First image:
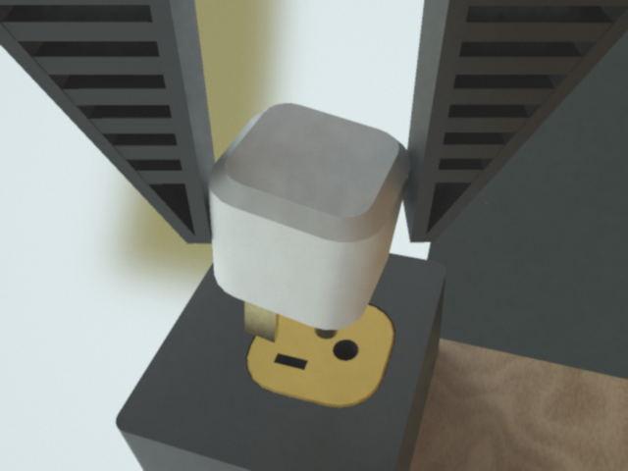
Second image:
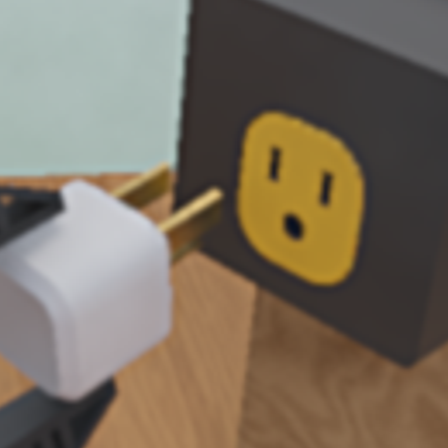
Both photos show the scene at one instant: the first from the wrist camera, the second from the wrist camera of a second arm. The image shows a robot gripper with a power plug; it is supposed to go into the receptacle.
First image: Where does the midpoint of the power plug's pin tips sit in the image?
(298, 320)
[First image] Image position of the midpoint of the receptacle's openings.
(321, 344)
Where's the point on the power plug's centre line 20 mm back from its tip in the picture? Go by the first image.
(304, 254)
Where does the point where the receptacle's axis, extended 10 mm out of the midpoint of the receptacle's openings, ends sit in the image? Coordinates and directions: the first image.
(317, 316)
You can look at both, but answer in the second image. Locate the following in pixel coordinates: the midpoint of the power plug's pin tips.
(193, 212)
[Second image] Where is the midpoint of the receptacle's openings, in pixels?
(297, 200)
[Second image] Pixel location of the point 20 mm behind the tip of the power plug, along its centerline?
(114, 263)
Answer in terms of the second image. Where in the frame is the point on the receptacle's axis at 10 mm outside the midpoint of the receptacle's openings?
(262, 216)
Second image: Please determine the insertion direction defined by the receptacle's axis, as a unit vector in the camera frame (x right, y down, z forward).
[0.69, -0.27, 0.67]
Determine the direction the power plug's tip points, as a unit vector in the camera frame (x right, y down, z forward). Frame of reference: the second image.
[0.69, -0.42, 0.59]
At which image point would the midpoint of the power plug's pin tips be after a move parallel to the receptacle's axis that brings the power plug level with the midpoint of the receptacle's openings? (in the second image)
(263, 181)
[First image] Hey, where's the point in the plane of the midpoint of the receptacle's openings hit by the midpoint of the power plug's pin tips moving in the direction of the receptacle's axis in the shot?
(307, 374)
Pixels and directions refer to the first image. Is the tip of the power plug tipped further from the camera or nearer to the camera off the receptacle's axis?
Further
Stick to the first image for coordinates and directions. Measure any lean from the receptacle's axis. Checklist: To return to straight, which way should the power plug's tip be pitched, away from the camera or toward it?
The tip should be pitched 4.5° toward the camera.
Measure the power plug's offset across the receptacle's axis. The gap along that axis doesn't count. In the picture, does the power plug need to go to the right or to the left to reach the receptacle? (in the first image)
It needs to go to the right.
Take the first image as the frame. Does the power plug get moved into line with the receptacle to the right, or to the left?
right
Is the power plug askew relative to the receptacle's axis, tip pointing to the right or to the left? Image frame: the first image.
Left
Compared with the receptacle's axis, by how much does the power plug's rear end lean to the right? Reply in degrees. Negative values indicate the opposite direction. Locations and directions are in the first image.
8.7
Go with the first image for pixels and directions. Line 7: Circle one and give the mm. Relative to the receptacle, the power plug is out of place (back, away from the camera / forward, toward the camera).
Forward, toward the camera, 7.6 mm
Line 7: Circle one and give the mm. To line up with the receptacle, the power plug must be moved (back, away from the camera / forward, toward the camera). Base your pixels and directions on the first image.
Back, away from the camera, 7.6 mm
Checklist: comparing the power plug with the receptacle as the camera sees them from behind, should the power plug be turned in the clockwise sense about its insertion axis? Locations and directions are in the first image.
No
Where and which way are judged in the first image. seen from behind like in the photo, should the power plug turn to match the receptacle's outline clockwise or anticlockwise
anticlockwise
